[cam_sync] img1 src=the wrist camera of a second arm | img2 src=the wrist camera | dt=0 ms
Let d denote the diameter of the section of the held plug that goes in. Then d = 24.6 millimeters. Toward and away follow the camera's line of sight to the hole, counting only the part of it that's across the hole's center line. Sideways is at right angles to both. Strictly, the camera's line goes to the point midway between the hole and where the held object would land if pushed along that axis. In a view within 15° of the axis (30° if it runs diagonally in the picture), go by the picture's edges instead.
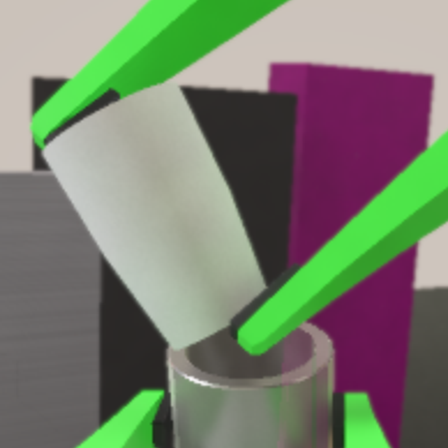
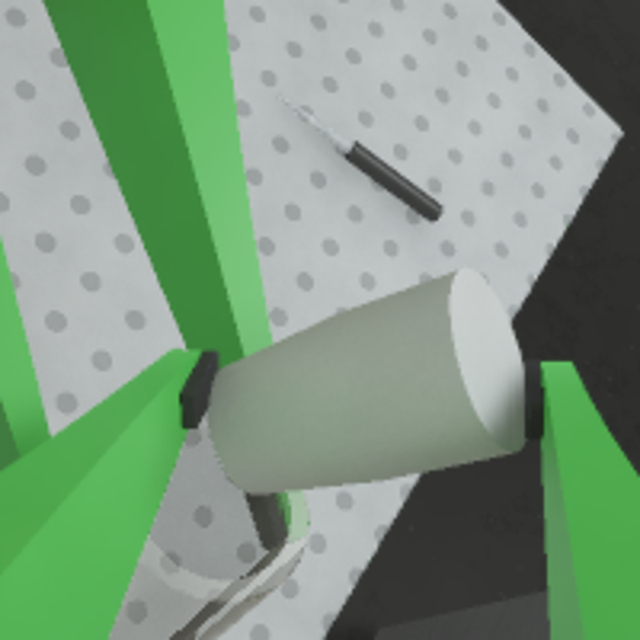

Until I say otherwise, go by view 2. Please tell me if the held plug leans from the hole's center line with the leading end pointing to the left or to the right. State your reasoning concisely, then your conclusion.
Leading end at (244, 430)
30 mm back along its center line: (426, 378)
If it were straight, that would be at (339, 326)
The difference has a component of 100.5 px to the right
At about 7.42 px/mm, that's 100.5 / 7.42 = 13.5 mm
Its rear end leans asin(13.5 / 30) = 27° that way, so its leading end points to the left
=> left
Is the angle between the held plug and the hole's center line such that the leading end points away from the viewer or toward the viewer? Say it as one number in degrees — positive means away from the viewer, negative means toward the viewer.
-19
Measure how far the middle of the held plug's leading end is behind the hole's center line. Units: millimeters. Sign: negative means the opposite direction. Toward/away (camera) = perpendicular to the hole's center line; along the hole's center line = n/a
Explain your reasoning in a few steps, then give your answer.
View 2: leading end at (244, 430), hole at (215, 501)
View 1: leading end at (222, 323), hole at (250, 347)
Let g be the gap along the axis, d the offset away from view 2's camera, and s the offset to the right in view 2
s ≈ -4.1 mm
In view 2 it looks 10.3 mm out along the axis: 0.57 g + 0.82 d + 0.02 s = 10.3
In view 1 it looks 4.4 mm out along the axis: 0.89 g - 0.18 d + 0.42 s = 4.4
Solving: g = 8.3 mm, d = 6.9 mm
=> 6.9
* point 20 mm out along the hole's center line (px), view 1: (246, 247)
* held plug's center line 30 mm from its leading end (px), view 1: (139, 171)
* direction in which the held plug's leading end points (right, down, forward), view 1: [0.47, 0.87, 0.16]
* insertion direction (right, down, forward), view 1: [0.01, 0.88, 0.48]
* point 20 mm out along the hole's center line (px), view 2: (273, 441)
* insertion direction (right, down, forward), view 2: [-0.50, 0.50, 0.70]
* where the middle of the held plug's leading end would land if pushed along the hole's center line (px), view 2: (222, 454)
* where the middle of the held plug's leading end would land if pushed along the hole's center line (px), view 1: (224, 364)
